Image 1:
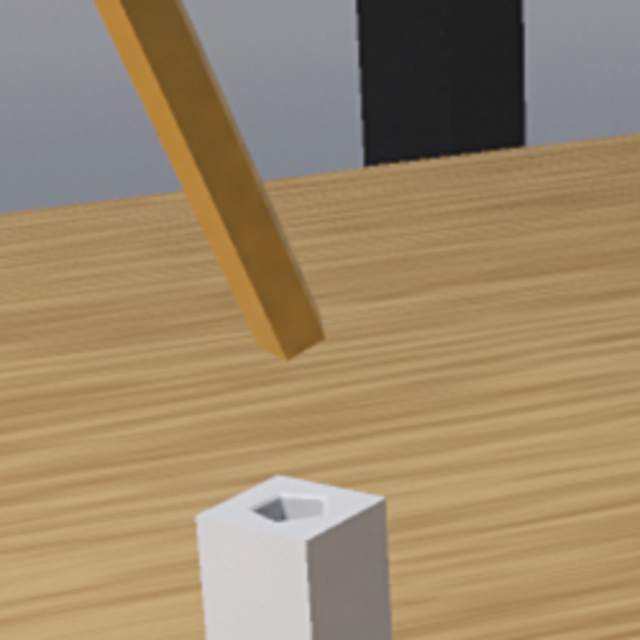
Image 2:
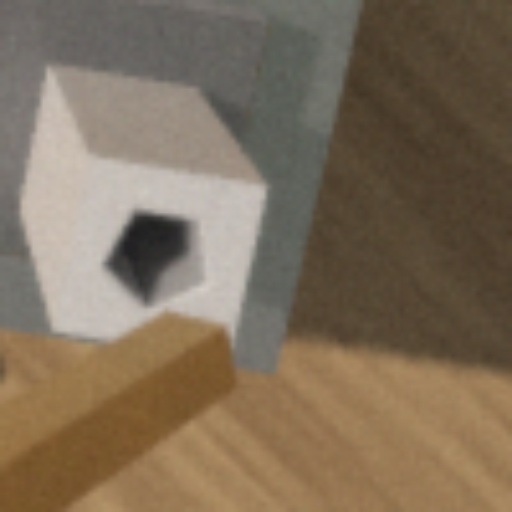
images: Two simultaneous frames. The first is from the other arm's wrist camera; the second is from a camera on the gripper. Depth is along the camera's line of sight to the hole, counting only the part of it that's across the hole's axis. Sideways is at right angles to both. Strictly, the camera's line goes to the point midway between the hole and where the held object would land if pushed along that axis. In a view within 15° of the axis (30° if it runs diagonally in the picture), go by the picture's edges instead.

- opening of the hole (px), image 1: (291, 506)
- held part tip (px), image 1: (294, 335)
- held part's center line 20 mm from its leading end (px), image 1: (228, 192)
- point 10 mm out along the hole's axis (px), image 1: (285, 423)
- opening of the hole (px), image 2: (159, 259)
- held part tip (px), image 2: (190, 359)
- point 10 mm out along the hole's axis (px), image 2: (176, 294)
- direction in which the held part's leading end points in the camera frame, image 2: [0.51, -0.13, 0.85]
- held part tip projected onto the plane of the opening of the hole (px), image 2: (155, 281)
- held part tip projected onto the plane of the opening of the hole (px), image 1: (305, 509)
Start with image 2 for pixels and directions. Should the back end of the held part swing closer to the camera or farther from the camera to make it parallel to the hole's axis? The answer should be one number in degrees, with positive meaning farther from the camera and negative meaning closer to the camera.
+16.7
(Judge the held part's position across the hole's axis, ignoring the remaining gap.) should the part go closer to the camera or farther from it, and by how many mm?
closer to the camera, 1.6 mm
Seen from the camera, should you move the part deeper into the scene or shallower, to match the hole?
Shallower
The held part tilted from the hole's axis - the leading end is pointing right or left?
right
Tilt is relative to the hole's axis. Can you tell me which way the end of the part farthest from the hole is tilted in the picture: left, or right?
Left
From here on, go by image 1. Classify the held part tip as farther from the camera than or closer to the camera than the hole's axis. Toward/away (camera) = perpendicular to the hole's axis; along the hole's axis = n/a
closer
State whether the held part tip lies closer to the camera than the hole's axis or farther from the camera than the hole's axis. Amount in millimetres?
1.3 mm closer
